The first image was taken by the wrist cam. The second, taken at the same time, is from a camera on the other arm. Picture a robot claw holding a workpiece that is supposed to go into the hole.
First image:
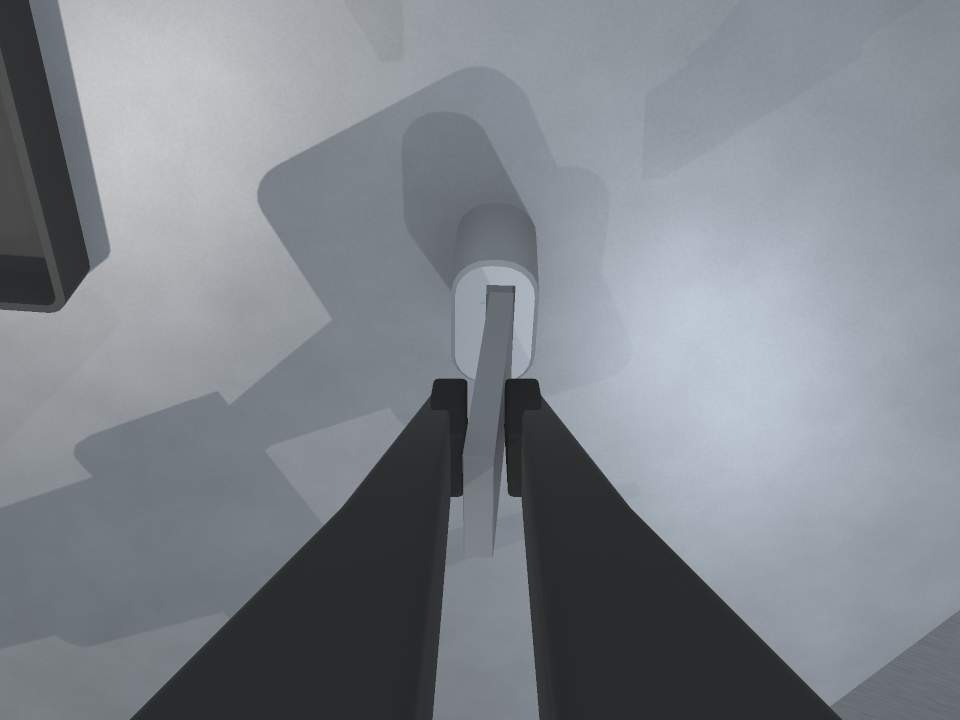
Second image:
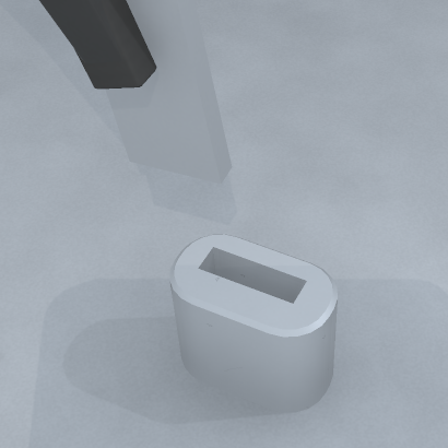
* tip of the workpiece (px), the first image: [501, 335]
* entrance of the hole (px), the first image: [499, 324]
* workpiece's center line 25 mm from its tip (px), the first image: [492, 397]
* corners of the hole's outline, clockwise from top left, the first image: [486, 284], [515, 285], [511, 361], [484, 360]
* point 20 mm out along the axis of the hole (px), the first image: [498, 371]
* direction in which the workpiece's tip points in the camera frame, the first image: [0.08, -0.51, 0.85]
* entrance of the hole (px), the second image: [252, 274]
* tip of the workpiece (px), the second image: [180, 165]
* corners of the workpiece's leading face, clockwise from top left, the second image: [141, 146], [232, 167], [221, 184], [129, 162]
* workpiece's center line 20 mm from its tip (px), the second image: [159, 89]
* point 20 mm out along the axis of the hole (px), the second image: [249, 212]
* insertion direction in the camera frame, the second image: [-0.02, 0.62, 0.78]
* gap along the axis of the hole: 27.1 mm
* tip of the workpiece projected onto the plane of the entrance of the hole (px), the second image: [191, 251]
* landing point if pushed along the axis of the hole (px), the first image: [501, 272]
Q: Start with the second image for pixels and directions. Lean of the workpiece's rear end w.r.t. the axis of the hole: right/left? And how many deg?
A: 7° left
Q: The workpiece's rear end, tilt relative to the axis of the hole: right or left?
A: left
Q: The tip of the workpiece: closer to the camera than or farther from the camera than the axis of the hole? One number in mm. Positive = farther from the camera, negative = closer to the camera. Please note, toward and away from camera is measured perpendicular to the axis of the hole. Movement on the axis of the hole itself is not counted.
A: 8.4
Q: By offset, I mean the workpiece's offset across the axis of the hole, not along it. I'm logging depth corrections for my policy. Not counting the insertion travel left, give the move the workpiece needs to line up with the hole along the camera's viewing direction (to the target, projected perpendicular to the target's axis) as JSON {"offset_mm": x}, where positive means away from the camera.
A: {"offset_mm": -8.4}
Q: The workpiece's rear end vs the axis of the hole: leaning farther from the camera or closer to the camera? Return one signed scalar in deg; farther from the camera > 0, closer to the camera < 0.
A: 0
